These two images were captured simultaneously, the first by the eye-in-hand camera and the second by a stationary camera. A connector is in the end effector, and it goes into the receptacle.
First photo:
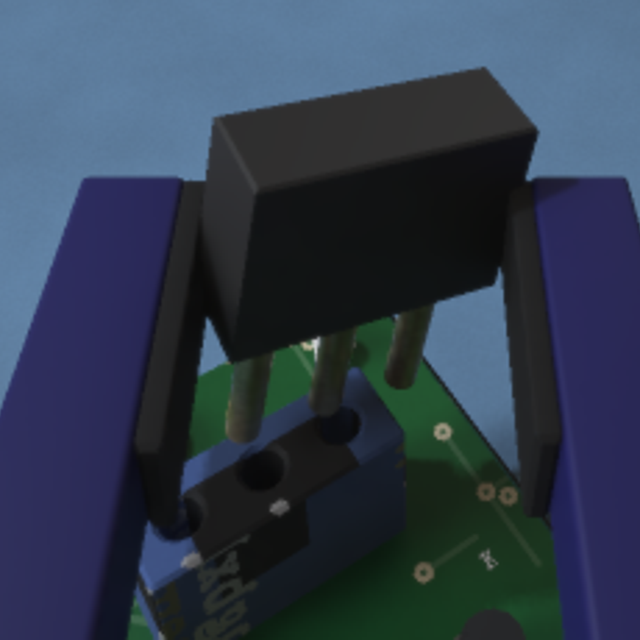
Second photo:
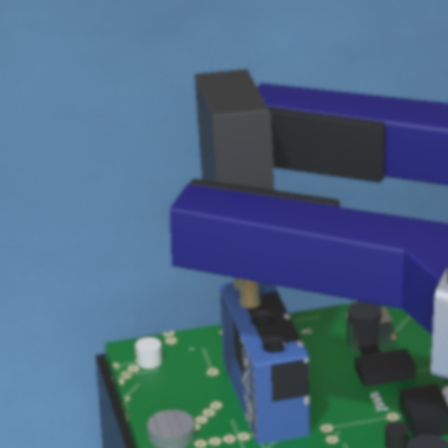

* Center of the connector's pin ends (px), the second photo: [243, 286]
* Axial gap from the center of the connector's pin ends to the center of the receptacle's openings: 2.0 mm
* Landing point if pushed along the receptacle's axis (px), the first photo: [325, 414]
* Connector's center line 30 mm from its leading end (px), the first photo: [375, 155]
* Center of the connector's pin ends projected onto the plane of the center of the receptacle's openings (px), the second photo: [243, 296]
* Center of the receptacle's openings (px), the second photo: [262, 318]
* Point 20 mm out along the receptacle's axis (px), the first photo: [243, 328]
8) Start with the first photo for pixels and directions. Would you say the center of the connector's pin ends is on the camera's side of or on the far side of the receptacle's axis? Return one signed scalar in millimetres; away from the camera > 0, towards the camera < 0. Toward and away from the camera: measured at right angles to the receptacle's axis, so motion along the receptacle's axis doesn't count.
4.1
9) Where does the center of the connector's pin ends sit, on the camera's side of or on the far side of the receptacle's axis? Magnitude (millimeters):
Far side, 4.1 mm
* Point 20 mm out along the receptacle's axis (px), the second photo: [259, 214]
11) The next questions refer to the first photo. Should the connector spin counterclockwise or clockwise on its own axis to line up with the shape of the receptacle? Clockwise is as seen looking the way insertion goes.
Counterclockwise
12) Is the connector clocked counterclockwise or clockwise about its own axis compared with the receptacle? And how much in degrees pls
Clockwise, 5°
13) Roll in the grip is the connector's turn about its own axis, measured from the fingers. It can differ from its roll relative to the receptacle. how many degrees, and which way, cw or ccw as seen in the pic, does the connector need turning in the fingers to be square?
27° cw
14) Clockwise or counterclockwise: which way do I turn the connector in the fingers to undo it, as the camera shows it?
clockwise
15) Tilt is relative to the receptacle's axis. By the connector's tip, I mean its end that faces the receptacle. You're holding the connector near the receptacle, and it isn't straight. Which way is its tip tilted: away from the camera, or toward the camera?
toward
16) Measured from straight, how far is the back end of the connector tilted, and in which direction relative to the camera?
3°, away from the camera
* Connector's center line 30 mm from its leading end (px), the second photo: [232, 112]
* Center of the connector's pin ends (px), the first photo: [324, 401]
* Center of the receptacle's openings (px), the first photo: [262, 467]
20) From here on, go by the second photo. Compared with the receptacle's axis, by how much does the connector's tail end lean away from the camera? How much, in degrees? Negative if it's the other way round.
12
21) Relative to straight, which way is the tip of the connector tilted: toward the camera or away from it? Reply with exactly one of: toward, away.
toward
